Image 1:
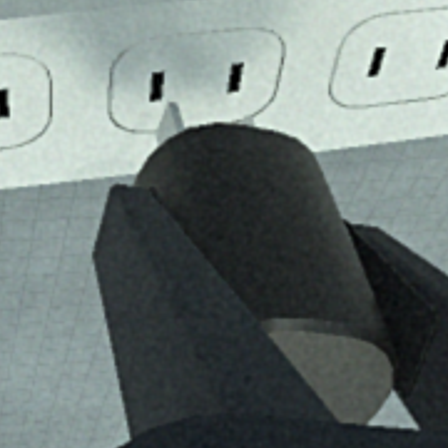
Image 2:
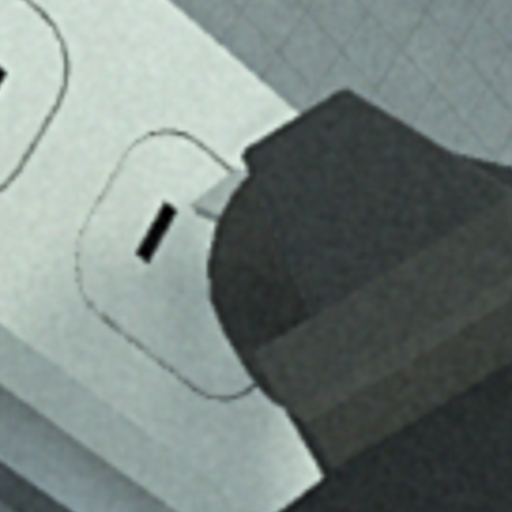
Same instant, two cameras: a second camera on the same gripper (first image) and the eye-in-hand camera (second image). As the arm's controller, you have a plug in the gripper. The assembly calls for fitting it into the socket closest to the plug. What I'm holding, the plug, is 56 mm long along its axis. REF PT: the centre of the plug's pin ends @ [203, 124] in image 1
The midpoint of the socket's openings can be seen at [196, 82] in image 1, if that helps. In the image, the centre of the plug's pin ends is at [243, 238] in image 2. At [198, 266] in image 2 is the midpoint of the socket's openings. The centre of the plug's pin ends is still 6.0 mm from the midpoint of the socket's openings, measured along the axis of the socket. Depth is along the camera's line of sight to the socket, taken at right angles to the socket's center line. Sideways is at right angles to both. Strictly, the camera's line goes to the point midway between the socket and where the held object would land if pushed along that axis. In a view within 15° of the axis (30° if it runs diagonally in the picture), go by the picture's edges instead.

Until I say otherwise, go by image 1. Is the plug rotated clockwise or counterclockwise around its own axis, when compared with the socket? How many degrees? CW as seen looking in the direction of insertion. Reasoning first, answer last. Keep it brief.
Across its tip, its midline runs from [161, 116] to [245, 132]
Matched to the socket, that would run from [158, 128] to [248, 121]
So it's rolled about 17° clockwise
So: 17° clockwise
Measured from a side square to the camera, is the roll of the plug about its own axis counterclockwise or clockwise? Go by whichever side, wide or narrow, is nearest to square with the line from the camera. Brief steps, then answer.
Across its tip, its midline runs from [161, 116] to [245, 132]
Square to the camera, that would run from [160, 138] to [246, 110]
So it's rolled about 35° clockwise
So: Clockwise
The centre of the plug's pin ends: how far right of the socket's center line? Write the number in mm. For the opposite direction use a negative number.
-0.8
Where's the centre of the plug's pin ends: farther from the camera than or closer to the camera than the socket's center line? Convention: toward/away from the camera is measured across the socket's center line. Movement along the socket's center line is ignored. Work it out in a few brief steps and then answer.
Image 1: tip at [203, 124], socket at [196, 82]
Image 2: tip at [243, 238], socket at [198, 266]
Let g be the gap along the axis, d the offset away from image 1's camera, and s the offset to the right in image 1
s ≈ -0.8 mm
In image 1 it looks 6.5 mm out along the axis: 0.77 g + 0.64 d = 6.5
In image 2 it looks -2.5 mm across the axis (down is positive): -0.93 d - 0.36 s = -2.5
Solving: g = 5.9 mm, d = 3.0 mm
So: Farther
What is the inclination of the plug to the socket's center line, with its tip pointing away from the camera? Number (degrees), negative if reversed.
+15
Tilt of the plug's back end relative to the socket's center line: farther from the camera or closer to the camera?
Closer
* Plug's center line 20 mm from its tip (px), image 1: [229, 206]
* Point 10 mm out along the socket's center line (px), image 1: [210, 131]
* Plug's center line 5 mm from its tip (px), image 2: [267, 248]
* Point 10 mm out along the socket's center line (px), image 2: [253, 262]
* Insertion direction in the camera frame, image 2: [-0.38, 0.13, 0.92]
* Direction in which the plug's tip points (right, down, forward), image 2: [-0.27, -0.11, 0.96]
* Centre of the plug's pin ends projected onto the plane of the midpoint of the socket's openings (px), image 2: [211, 241]
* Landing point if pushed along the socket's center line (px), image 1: [195, 95]
